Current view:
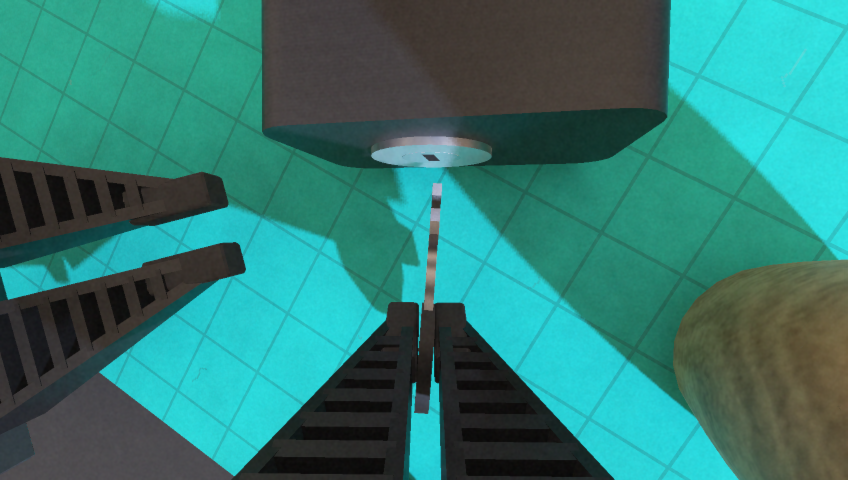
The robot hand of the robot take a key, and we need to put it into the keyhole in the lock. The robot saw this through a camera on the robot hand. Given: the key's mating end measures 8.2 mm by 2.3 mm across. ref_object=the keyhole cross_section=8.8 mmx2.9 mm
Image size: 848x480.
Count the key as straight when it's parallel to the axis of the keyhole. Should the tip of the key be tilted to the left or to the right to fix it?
The tip should be tilted to the left.
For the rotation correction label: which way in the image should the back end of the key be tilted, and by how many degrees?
Right, 4°
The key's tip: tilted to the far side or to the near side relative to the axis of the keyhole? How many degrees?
Near side, 1°
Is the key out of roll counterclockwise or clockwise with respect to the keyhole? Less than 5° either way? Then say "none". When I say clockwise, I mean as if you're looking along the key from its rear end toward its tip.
Clockwise
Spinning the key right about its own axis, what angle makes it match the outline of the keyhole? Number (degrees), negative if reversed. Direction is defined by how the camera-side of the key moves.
-11
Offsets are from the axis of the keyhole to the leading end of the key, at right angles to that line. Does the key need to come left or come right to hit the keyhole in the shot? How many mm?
Left, 2 mm
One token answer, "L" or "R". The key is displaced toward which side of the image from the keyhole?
R
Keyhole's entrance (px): [431, 157]
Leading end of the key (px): [437, 183]
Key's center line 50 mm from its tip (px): [422, 381]
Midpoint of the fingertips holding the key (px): [426, 315]
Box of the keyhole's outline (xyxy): [421, 154, 440, 161]
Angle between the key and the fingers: 67°
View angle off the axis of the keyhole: 80°
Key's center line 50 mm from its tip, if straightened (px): [435, 383]
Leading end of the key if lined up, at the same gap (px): [431, 183]
